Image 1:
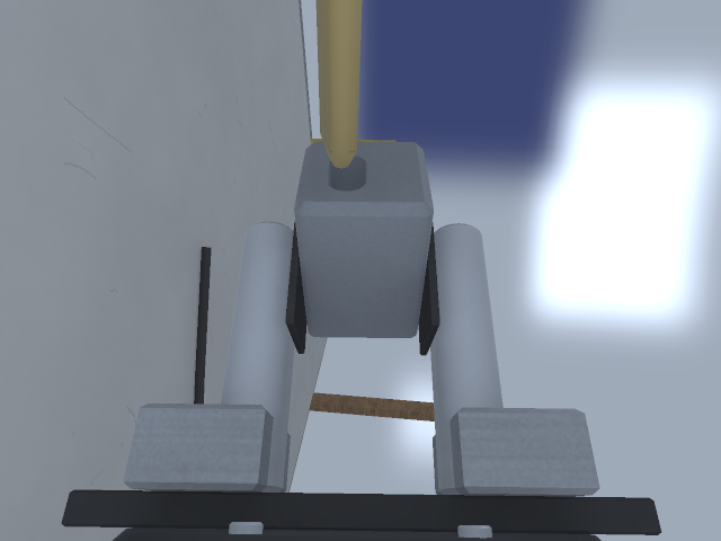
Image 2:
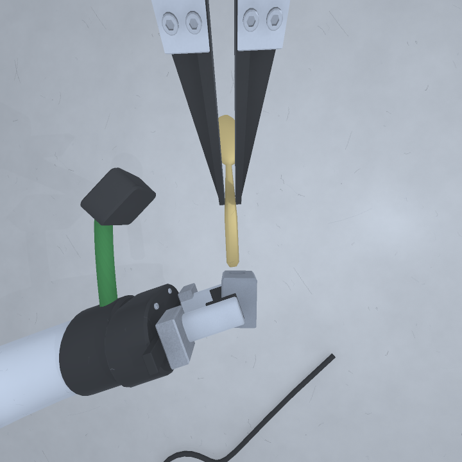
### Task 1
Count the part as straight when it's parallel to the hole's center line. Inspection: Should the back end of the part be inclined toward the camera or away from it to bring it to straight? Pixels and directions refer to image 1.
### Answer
The back end should be inclined 3° away from the camera.
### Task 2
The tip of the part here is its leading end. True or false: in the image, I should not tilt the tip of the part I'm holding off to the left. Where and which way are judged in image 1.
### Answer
True
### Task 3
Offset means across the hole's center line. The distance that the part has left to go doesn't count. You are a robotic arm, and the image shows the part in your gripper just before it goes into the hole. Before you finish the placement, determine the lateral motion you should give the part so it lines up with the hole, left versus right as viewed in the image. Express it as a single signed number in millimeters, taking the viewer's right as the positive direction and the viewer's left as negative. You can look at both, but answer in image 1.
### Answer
+2 mm
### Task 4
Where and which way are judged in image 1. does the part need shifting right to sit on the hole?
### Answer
yes
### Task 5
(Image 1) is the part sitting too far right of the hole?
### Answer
no
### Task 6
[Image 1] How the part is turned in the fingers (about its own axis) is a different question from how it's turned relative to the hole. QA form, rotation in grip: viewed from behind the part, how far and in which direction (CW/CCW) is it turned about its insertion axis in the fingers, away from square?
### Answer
20° CCW
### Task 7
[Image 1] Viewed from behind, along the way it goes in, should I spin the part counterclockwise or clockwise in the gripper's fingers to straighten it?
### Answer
clockwise
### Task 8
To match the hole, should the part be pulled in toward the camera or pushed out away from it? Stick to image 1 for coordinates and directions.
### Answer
Pushed out
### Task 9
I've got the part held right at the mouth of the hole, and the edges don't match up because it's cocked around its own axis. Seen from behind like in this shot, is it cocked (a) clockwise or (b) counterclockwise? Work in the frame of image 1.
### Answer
b
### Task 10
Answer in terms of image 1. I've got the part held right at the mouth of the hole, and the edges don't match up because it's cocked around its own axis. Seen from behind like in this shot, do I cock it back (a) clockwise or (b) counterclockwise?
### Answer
a
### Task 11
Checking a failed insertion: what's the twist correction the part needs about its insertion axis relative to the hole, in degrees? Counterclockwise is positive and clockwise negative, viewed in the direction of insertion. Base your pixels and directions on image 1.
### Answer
-20°
